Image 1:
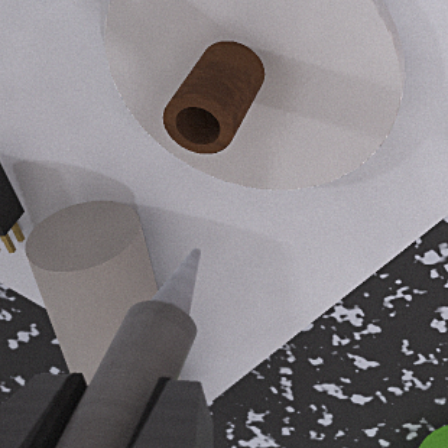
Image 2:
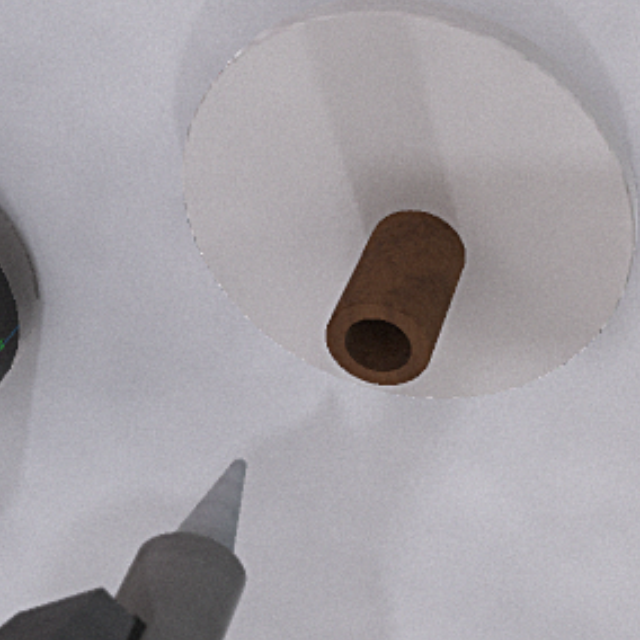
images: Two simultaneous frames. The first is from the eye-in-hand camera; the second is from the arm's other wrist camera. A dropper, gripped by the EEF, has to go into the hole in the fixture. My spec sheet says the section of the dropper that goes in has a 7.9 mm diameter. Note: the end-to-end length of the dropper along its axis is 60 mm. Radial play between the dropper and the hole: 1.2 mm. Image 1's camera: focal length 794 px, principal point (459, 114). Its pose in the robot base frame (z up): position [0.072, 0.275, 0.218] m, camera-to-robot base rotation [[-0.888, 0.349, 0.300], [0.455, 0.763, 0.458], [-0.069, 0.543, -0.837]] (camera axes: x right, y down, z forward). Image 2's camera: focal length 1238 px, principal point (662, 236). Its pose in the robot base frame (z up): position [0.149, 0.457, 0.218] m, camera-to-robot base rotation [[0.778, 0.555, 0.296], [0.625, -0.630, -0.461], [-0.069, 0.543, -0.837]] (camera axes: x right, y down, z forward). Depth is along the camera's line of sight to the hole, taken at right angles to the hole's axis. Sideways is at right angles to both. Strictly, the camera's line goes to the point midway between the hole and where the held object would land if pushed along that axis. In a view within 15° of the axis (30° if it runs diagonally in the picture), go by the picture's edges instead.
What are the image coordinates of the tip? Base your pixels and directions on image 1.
(196, 251)
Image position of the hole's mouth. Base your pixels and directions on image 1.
(197, 126)
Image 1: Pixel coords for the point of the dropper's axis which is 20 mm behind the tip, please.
(155, 338)
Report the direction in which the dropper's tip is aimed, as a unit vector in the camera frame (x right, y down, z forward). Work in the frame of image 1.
[0.08, -0.58, 0.81]
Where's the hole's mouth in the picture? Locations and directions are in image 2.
(377, 345)
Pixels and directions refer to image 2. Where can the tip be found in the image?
(240, 463)
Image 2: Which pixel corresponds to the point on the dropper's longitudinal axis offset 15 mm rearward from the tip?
(197, 556)
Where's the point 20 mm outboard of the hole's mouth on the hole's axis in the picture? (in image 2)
(340, 434)
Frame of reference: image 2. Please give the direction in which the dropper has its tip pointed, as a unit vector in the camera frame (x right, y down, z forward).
[0.02, -0.53, 0.85]
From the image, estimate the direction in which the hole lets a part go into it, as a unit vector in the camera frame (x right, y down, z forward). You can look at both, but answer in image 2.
[0.07, -0.54, 0.84]
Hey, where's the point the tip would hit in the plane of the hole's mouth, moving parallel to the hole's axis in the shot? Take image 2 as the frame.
(335, 275)
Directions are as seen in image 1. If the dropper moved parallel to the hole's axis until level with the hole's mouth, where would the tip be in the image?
(256, 131)
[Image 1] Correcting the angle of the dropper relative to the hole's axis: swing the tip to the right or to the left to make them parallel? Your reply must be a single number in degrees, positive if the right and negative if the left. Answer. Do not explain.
1
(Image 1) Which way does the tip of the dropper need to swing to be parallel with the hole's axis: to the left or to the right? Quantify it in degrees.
1 degree right
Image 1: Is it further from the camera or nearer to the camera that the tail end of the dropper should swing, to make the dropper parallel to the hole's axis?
Nearer
